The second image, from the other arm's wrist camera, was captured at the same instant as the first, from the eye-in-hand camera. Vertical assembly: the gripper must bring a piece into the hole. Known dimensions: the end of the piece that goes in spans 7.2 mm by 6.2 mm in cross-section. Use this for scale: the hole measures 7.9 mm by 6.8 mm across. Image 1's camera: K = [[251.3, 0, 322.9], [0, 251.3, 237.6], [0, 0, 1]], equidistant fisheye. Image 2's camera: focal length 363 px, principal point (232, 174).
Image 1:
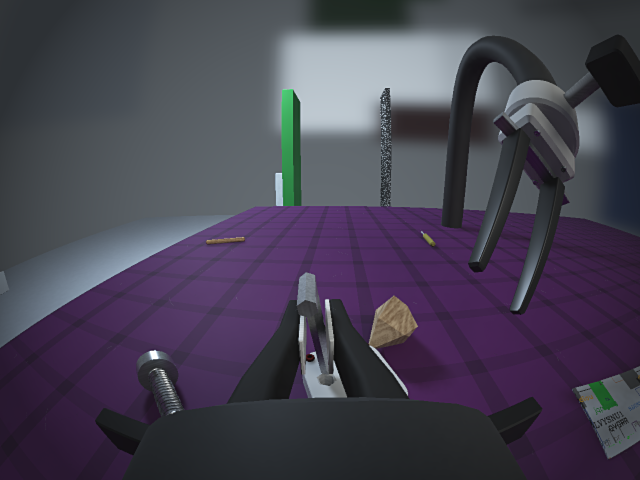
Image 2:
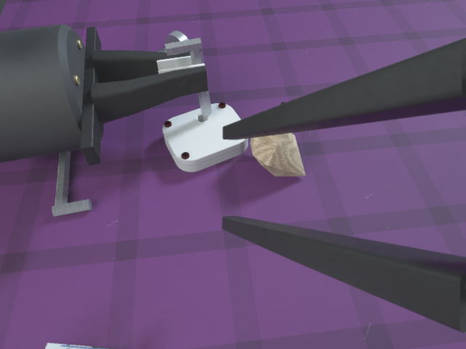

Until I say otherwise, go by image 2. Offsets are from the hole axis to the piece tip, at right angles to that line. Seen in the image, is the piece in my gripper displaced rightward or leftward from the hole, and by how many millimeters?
Rightward, 3.4 mm
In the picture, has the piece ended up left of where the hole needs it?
No
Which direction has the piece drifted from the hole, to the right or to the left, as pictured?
It has drifted to the right.
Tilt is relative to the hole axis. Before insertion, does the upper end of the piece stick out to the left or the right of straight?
left
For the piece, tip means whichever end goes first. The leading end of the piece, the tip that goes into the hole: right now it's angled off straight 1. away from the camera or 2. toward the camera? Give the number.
2
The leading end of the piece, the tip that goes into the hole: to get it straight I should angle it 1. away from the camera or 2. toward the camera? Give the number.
1
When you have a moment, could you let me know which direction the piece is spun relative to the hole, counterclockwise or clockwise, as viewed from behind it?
Clockwise
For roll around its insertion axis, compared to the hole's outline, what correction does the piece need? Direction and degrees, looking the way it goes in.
Counterclockwise 14.1°
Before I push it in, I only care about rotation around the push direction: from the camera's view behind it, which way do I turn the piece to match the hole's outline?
Counterclockwise
